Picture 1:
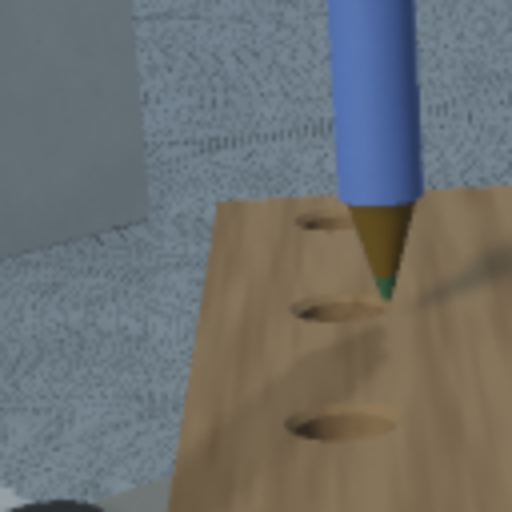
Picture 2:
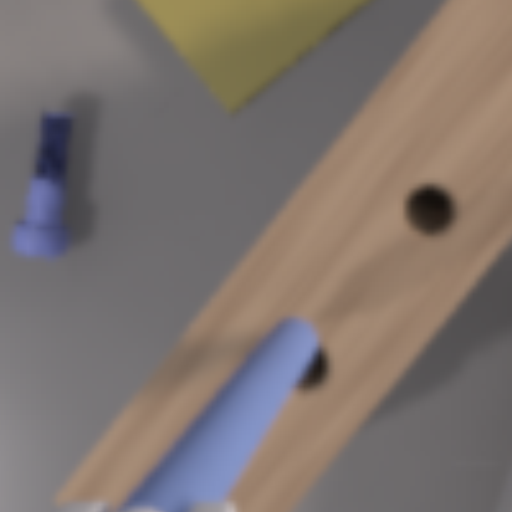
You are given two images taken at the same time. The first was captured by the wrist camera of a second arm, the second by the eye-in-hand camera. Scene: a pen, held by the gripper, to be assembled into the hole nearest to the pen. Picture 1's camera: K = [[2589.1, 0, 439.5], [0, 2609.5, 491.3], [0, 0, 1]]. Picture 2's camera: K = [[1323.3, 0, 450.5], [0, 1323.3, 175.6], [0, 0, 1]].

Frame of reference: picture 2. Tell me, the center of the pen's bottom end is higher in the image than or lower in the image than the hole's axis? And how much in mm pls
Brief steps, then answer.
Leading end at (300, 330), hole at (303, 367)
Gap along the axis ≈ 1.8 mm
Pushed straight in, it lands at (302, 328)
Its miss has a component of 39.1 px up in the image
Scale that way ≈ 6.12 px/mm
Offset = 39.1 / 6.12 = 6.4 mm
Answer: higher, 6.4 mm
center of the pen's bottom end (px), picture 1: (386, 299)
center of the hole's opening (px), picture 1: (341, 306)
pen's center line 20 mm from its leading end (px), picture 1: (374, 75)
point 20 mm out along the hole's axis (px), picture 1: (328, 88)
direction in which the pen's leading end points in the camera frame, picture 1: [0.04, 0.94, 0.34]
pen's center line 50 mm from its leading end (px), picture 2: (244, 407)
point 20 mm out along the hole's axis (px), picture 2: (285, 396)
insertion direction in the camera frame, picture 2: [0.02, -0.07, 1.00]
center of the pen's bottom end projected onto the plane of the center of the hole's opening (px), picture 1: (387, 319)
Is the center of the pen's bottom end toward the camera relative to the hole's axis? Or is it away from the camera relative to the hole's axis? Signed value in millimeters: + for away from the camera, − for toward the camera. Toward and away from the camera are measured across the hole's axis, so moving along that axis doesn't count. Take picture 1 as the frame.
-4.9
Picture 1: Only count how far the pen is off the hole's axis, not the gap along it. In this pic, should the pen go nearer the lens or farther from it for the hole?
Farther
